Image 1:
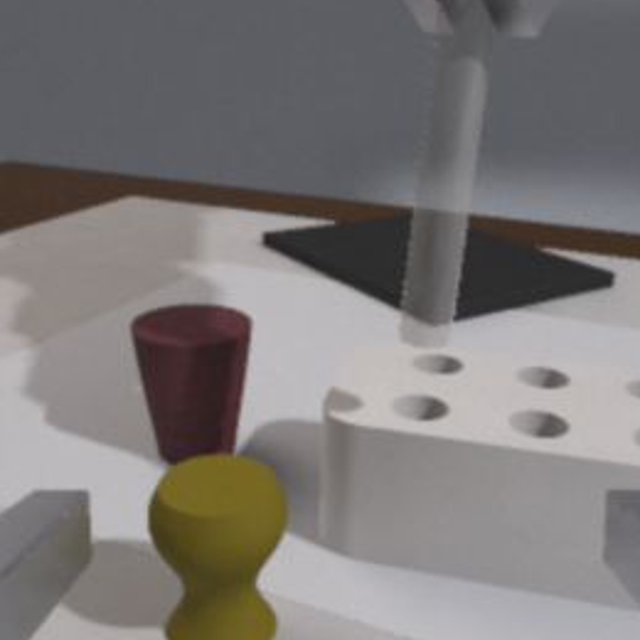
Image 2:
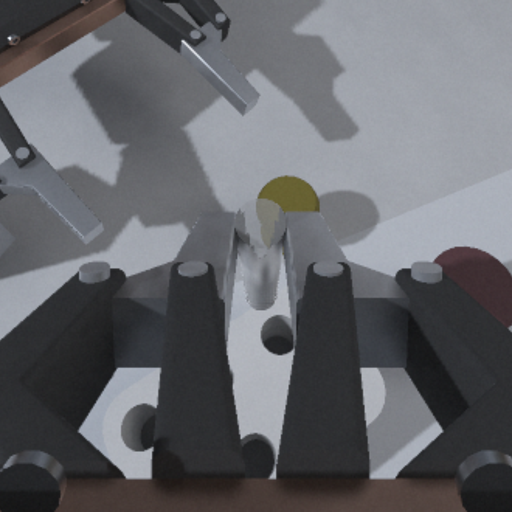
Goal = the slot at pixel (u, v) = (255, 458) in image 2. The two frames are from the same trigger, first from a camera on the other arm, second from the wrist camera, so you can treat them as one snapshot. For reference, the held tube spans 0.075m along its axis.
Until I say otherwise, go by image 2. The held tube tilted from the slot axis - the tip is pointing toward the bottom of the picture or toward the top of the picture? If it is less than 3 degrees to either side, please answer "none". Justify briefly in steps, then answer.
Tip at (261, 294)
50 mm back along its center line: (260, 254)
If it were straight, that would be at (261, 237)
The difference has a component of 16.8 px toward the bottom of the picture
At about 3.83 px/mm, that's 16.8 / 3.83 = 4.4 mm
Its top leans asin(4.4 / 50) = 5° that way, so its tip points toward the top of the picture
Final answer: Up
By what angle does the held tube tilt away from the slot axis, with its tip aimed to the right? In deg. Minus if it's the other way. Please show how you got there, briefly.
Tip at (261, 294)
50 mm back along its center line: (260, 254)
If it were straight, that would be at (261, 237)
The difference has a component of 0.5 px to the left
At about 3.98 px/mm, that's 0.5 / 3.98 = 0.1 mm
Its top leans asin(0.1 / 50) = 0° that way
Final answer: 0
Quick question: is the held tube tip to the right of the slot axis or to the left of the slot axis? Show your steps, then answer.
Tip at (261, 294), slot at (255, 458)
Gap along the axis ≈ 20.5 mm
Pushed straight in, it lands at (261, 310)
Its miss has a component of 5.5 px to the right
Scale that way ≈ 2.94 px/mm
Offset = 5.5 / 2.94 = 1.9 mm
Final answer: Right
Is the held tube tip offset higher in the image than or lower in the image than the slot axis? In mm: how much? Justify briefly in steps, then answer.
Tip at (261, 294), slot at (255, 458)
Gap along the axis ≈ 20.5 mm
Pushed straight in, it lands at (261, 310)
Its miss has a component of 146.7 px toward the top of the picture
Scale that way ≈ 3.24 px/mm
Offset = 146.7 / 3.24 = 45.3 mm
Final answer: Higher, 45.3 mm
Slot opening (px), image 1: (542, 377)
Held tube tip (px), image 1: (423, 341)
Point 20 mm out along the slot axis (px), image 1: (552, 302)
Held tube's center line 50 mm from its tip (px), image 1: (457, 92)
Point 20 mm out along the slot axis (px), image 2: (254, 455)
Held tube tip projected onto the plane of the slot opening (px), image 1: (417, 428)
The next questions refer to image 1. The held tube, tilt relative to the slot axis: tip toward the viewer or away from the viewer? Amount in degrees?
Toward, 4 degrees
